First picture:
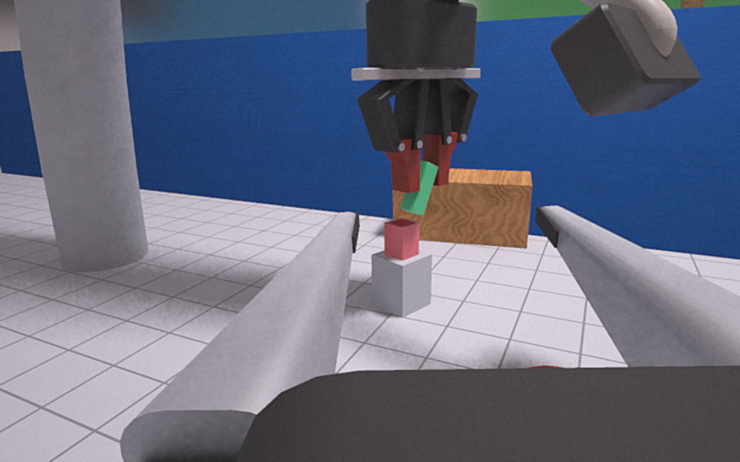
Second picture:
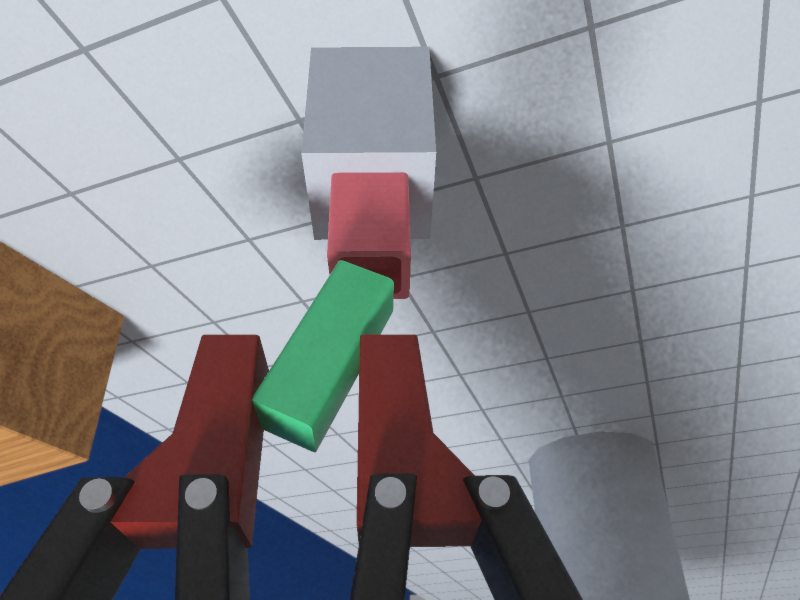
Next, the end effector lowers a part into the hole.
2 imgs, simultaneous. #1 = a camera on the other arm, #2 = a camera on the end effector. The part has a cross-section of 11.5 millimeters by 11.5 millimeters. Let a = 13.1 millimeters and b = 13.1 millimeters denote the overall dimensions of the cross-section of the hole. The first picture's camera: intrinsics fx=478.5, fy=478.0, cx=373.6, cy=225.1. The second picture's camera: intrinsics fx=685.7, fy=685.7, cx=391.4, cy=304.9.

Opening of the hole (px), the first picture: (401, 222)
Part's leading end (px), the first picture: (411, 212)
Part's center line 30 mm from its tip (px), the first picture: (425, 166)
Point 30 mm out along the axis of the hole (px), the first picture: (401, 176)
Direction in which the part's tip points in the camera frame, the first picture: [-0.30, 0.96, -0.01]
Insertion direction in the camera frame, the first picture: [0.01, 0.96, 0.29]
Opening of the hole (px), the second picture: (369, 276)
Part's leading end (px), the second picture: (366, 287)
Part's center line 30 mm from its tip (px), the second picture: (289, 417)
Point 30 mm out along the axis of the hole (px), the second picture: (368, 407)
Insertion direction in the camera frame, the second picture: [-0.01, -0.83, 0.56]
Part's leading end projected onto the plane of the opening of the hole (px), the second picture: (366, 252)
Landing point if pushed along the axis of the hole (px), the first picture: (411, 225)
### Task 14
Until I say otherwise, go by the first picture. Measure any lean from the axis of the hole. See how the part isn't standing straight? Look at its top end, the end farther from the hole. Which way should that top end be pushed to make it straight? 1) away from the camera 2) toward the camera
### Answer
2
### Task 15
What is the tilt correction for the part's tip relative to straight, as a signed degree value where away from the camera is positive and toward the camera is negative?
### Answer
+18.8°
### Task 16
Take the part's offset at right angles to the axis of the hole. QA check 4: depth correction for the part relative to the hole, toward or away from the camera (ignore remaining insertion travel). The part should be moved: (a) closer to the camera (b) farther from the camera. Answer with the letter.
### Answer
b
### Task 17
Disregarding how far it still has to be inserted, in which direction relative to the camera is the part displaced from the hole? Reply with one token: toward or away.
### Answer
toward
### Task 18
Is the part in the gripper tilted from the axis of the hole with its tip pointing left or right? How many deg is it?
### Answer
Left, 16.8°
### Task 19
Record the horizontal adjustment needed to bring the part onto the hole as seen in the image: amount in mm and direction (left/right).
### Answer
6 mm left
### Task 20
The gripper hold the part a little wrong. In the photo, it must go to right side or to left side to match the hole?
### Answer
Left side
